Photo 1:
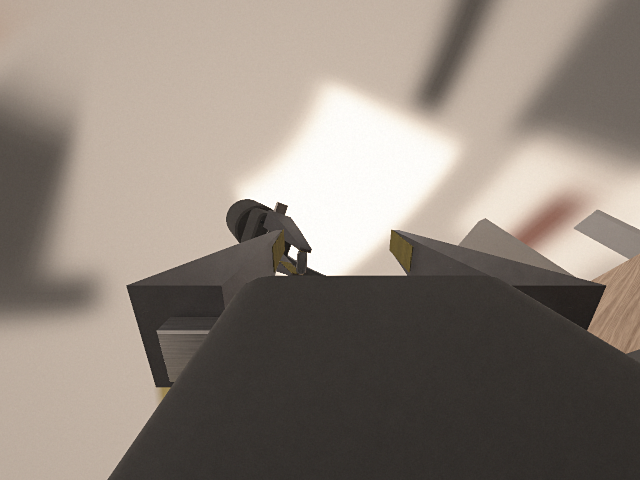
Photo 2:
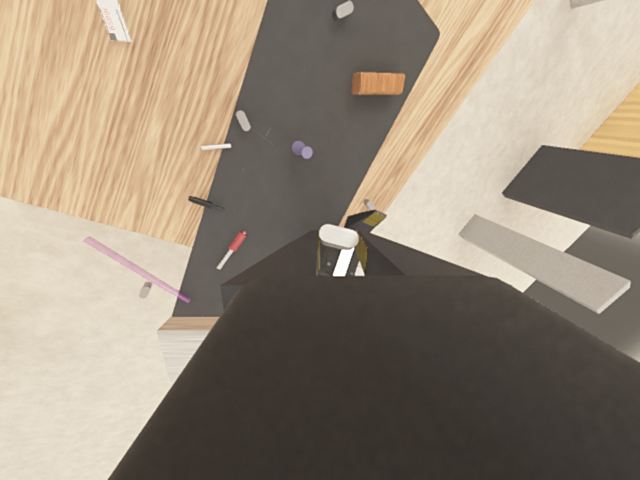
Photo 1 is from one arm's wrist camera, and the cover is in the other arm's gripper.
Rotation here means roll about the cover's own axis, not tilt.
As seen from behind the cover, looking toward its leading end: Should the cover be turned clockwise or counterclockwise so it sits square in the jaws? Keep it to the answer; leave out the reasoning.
Counterclockwise

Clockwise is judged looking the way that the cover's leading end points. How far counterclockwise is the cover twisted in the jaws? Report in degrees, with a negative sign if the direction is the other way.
-15
